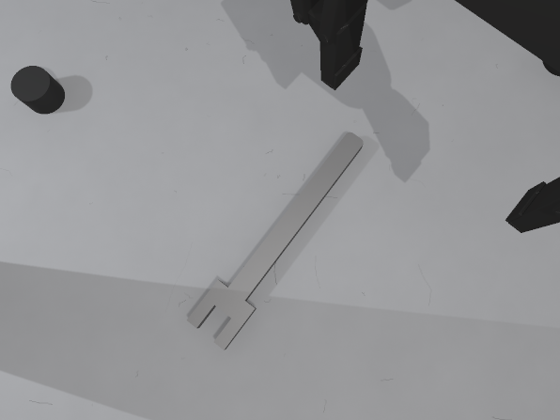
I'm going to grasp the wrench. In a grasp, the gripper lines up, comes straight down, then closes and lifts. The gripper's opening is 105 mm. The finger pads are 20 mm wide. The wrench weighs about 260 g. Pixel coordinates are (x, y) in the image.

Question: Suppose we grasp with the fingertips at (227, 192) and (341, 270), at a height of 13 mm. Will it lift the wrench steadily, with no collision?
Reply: No.
